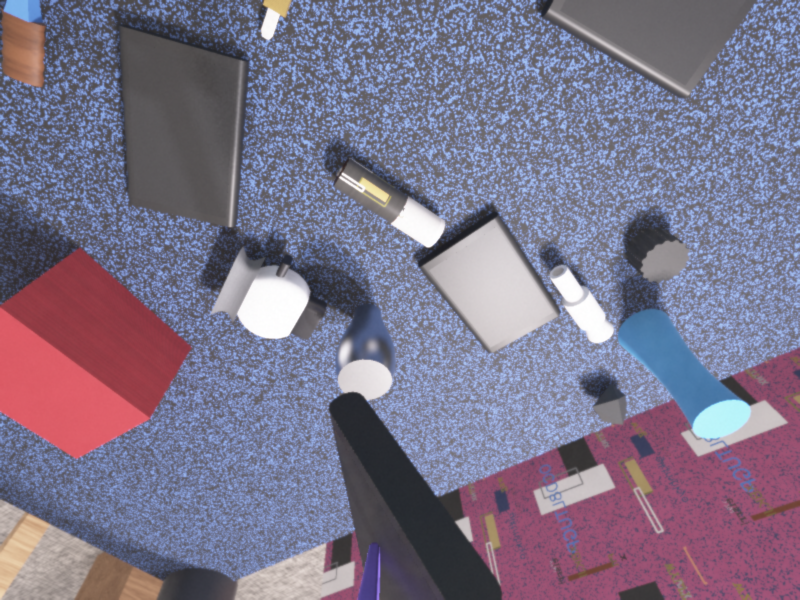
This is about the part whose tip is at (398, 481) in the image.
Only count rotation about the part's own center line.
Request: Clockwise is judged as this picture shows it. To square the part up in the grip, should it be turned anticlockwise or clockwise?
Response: clockwise
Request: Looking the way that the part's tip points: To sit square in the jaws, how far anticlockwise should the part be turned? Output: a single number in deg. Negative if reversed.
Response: 31
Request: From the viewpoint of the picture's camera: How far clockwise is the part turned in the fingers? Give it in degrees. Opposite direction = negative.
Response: -31
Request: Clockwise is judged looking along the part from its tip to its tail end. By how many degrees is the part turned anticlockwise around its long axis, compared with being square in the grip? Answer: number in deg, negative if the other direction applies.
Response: 31
